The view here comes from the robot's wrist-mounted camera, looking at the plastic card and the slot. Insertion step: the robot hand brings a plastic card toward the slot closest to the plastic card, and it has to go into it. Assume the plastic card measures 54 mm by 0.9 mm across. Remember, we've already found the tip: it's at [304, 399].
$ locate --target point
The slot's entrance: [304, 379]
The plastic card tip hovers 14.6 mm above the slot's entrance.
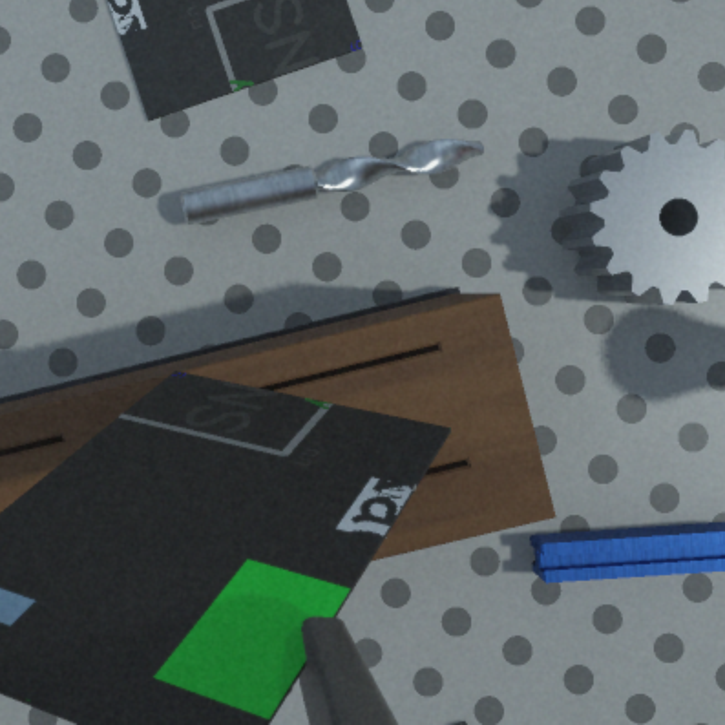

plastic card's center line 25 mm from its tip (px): [246, 462]
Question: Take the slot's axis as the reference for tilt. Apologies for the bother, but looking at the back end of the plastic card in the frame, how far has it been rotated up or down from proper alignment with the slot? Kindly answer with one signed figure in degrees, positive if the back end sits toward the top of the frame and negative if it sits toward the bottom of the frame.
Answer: -19°
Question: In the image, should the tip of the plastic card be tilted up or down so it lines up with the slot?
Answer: down
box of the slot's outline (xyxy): [175, 345, 434, 414]
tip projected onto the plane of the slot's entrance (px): [297, 391]
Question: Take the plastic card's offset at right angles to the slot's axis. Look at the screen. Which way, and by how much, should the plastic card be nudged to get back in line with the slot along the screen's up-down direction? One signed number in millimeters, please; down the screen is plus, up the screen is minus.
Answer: -2.3 mm
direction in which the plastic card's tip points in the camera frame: [0.48, -0.33, 0.81]
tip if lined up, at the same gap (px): [311, 386]
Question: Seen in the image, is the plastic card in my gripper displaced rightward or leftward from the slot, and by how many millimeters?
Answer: Leftward, 1.2 mm
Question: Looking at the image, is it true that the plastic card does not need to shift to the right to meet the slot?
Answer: No
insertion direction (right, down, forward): [0.03, 0.01, 1.00]
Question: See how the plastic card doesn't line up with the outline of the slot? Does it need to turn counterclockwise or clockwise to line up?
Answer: counterclockwise
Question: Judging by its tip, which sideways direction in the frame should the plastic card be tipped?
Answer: Left
